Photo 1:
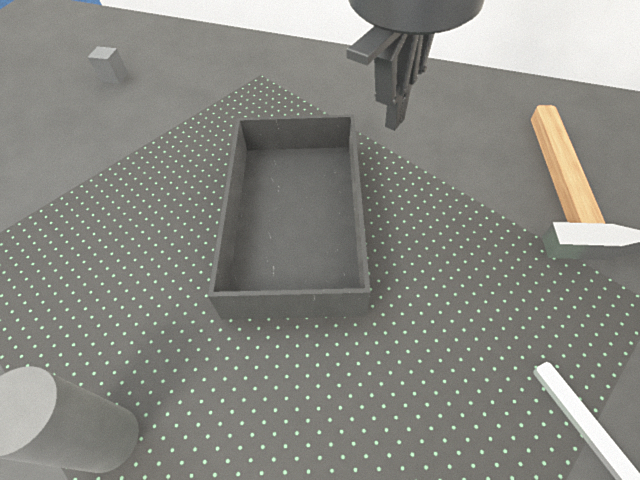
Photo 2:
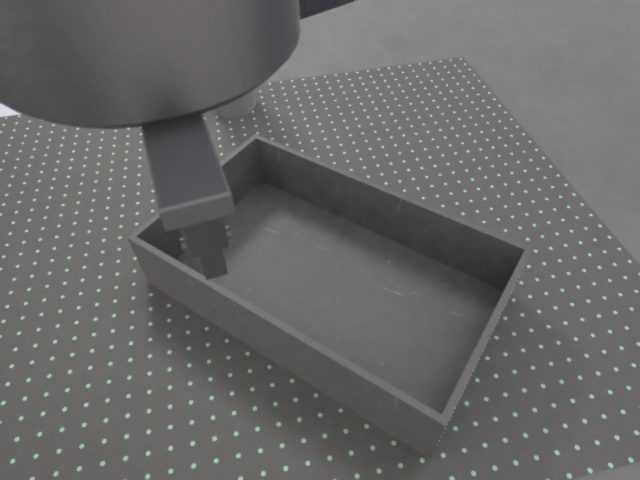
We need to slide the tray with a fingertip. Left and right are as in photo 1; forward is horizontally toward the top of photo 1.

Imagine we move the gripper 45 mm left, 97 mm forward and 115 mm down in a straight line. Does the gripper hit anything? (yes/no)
yes
